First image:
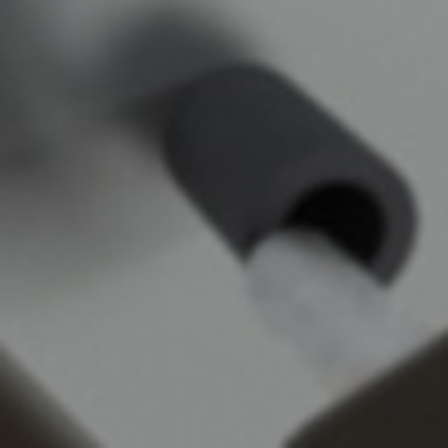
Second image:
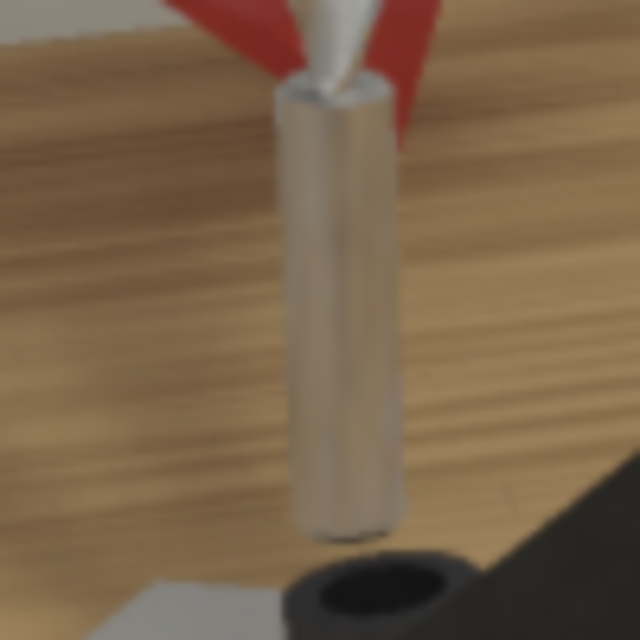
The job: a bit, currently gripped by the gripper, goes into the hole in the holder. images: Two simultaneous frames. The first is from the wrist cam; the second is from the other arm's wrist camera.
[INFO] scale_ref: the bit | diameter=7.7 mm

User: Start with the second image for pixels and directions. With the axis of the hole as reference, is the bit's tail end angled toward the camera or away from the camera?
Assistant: away
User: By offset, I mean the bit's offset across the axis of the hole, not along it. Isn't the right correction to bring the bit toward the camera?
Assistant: Yes
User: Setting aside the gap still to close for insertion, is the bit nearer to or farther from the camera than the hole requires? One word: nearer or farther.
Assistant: farther
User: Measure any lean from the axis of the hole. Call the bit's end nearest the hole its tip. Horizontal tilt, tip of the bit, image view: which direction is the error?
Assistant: Left
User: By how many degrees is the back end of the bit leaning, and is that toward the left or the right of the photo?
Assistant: 6°, toward the right.
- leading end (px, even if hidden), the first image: (290, 277)
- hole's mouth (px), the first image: (333, 233)
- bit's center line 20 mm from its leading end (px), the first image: (372, 356)
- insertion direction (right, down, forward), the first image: [-0.17, -0.35, 0.92]
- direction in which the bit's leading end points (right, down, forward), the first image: [-0.12, -0.26, 0.96]
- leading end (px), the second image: (348, 528)
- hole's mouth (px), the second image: (382, 589)
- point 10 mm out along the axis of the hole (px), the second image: (363, 453)
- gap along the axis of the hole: 3.0 mm
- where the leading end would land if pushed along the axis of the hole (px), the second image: (354, 568)
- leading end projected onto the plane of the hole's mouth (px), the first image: (278, 264)
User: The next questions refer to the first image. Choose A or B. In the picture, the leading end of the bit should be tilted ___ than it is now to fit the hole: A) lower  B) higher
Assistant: B
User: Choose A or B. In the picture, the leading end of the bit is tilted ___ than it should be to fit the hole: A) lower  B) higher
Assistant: A
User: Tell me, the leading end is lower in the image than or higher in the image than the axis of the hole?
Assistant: lower
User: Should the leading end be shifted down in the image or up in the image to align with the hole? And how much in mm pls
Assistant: up, 2.3 mm
